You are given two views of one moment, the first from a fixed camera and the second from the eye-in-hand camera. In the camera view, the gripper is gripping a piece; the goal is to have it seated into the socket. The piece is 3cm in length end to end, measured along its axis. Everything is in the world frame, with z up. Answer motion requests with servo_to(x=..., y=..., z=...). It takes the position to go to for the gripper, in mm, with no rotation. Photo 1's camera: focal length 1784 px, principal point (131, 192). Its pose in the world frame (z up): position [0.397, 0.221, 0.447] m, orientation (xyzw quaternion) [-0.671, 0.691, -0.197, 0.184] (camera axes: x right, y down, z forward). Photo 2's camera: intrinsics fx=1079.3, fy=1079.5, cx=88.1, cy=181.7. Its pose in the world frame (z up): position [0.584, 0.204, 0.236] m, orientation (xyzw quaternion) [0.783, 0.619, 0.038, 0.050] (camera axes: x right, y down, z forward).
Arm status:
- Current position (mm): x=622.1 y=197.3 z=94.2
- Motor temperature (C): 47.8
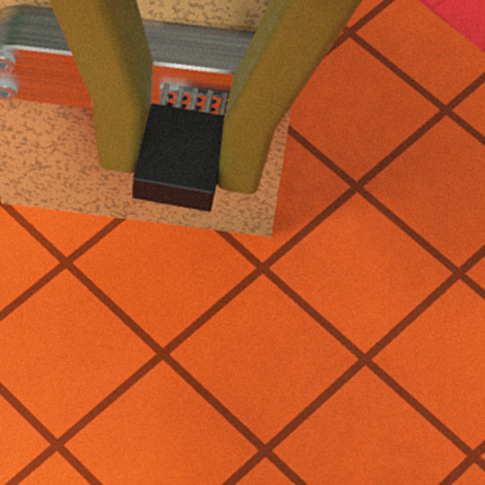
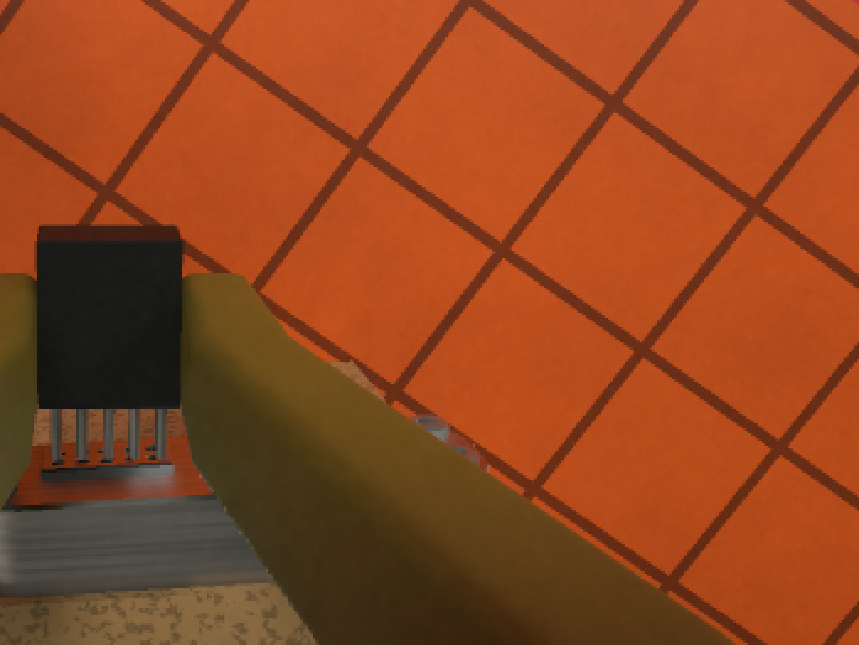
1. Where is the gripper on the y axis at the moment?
197.3 mm
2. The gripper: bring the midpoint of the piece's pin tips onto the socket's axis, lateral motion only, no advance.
servo_to(x=622.0, y=196.9, z=82.8)
